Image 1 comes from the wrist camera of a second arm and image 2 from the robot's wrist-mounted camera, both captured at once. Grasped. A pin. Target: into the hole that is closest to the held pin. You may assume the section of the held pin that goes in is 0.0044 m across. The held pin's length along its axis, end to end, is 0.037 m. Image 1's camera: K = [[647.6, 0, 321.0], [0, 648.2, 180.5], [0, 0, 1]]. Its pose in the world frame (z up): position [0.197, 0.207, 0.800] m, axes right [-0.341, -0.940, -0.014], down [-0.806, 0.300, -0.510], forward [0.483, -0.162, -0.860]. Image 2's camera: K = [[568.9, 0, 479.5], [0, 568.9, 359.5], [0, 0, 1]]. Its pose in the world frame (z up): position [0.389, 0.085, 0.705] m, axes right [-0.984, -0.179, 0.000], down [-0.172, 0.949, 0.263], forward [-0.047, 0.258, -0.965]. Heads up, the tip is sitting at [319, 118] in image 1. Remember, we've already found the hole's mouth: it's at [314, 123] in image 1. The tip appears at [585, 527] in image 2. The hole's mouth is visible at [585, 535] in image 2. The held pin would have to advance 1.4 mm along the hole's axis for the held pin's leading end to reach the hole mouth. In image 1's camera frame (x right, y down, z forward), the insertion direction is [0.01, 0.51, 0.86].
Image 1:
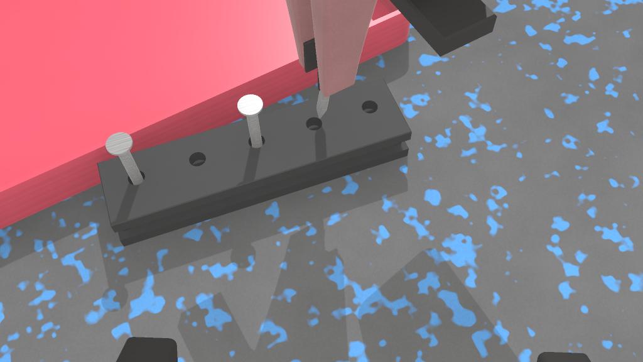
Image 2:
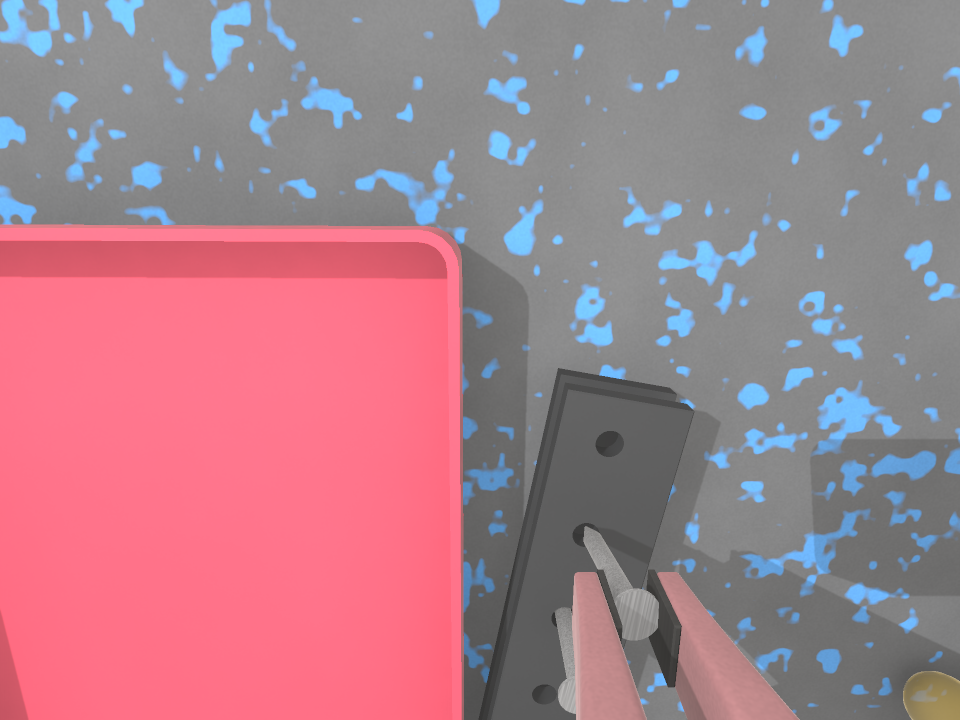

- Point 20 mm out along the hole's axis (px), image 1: [312, 93]
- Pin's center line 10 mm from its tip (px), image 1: [322, 103]
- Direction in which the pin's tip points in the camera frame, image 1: [-0.12, 0.51, 0.85]
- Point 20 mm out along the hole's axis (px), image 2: [602, 586]
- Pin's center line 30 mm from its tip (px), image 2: [623, 593]
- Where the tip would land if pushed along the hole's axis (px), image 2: [584, 524]
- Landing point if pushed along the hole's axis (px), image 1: [319, 120]

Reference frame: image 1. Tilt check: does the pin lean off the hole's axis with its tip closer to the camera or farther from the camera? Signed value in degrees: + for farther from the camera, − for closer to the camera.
0

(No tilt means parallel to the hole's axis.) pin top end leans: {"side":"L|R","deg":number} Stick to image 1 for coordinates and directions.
{"side":"R","deg":8}

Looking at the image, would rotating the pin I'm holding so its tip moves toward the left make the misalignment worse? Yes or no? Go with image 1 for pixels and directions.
Yes

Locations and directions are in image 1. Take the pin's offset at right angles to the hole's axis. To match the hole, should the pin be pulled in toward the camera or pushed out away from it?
Pulled in

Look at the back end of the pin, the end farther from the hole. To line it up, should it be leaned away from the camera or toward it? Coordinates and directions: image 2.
Away

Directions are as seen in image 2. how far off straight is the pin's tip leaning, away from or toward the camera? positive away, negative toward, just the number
+6°
